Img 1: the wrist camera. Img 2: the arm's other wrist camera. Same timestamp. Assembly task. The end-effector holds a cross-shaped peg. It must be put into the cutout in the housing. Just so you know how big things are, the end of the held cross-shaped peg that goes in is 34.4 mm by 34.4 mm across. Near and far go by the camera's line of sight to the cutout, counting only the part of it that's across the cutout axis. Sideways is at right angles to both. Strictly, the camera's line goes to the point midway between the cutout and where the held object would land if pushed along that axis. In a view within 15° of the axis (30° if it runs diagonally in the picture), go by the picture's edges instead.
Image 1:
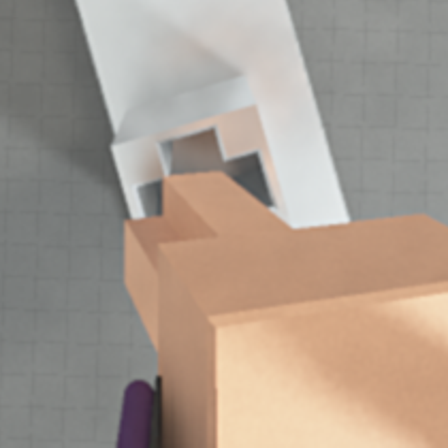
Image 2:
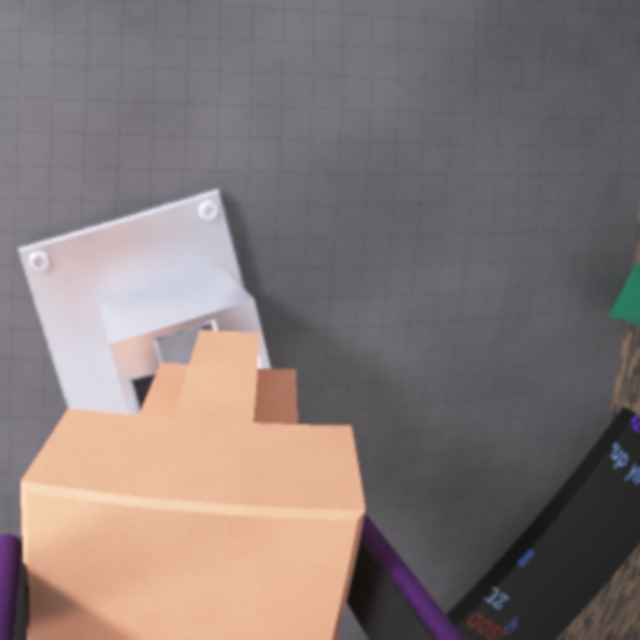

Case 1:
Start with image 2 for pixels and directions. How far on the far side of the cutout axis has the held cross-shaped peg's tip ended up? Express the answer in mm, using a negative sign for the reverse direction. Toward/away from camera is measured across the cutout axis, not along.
-2.9
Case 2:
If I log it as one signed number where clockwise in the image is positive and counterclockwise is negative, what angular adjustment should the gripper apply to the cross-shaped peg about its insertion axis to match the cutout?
-16°
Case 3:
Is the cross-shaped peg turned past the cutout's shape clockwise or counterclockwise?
clockwise
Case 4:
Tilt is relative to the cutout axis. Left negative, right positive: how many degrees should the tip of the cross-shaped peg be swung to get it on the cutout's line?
-16°
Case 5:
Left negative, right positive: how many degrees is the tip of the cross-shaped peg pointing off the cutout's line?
16°
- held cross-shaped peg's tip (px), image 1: (192, 243)
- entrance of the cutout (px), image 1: (204, 198)
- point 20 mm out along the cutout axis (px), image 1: (206, 227)
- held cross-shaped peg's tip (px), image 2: (226, 393)
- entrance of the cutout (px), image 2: (199, 388)
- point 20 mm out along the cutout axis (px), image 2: (214, 416)
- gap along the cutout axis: 17.4 mm
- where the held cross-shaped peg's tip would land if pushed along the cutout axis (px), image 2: (212, 371)
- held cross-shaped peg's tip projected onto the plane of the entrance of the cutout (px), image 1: (192, 216)
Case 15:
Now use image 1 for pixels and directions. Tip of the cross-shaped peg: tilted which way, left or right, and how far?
16° to the left
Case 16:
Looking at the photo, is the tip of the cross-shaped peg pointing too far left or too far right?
It's pointing too far left.
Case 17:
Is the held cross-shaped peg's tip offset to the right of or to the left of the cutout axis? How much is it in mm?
left, 3.4 mm
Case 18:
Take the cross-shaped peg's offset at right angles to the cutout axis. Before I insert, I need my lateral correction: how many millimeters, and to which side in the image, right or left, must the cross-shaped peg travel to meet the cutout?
3.4 mm, right
